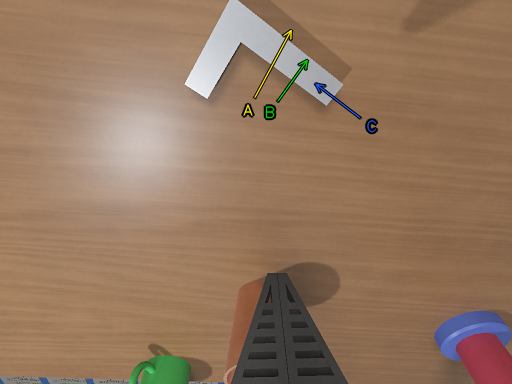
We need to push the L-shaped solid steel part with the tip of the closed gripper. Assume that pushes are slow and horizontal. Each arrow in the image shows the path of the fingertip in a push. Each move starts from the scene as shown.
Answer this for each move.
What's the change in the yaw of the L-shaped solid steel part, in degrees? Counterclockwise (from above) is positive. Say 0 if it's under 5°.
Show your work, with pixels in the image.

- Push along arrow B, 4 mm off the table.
Center of mass: [259, 56]
Path: [277, 101] to [307, 60]
Looking along the push, its line passes 30 mm right of the center of mass.
Pushing on the right turns it counterclockwise.
Answer: 21

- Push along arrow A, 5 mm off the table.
Center of mass: [259, 56]
Path: [254, 97] to [291, 30]
Looking along the push, its line passes 11 mm right of the center of mass.
Pushing on the right turns it counterclockwise.
Answer: 32
